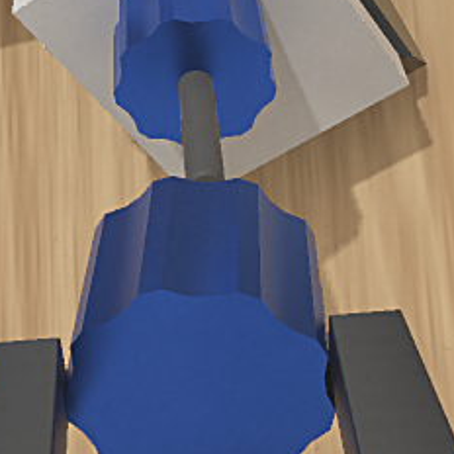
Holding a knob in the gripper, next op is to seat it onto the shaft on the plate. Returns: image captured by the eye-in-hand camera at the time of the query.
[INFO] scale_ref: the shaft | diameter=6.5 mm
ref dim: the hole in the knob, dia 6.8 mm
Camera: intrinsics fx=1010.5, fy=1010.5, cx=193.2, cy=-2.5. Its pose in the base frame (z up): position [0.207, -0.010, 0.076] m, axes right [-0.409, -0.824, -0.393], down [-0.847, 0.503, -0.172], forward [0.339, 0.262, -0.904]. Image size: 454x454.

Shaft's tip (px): [205, 187]
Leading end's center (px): [204, 271]
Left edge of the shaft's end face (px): [189, 188]
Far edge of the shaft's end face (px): [207, 199]
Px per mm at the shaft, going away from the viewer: 4.6
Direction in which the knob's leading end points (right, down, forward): [0.04, -0.40, 0.91]
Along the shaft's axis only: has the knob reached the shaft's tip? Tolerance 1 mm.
No
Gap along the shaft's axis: 30.6 mm
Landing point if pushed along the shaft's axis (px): [190, 120]
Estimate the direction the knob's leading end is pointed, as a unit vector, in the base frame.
[0.64, 0.00, -0.77]
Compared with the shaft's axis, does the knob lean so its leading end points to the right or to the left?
Right
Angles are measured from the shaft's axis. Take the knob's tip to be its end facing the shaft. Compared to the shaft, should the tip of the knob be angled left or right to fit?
Left.
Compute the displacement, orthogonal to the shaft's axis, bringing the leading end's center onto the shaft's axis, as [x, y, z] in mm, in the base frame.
[-8.4, 5.9, -10.0]
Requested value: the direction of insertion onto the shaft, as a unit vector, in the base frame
[0.76, 0.00, -0.65]
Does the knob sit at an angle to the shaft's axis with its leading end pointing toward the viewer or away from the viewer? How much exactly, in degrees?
Away, 9°
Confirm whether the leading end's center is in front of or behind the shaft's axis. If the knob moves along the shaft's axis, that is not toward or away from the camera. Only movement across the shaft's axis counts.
In front
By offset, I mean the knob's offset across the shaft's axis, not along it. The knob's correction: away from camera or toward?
Away from the camera.
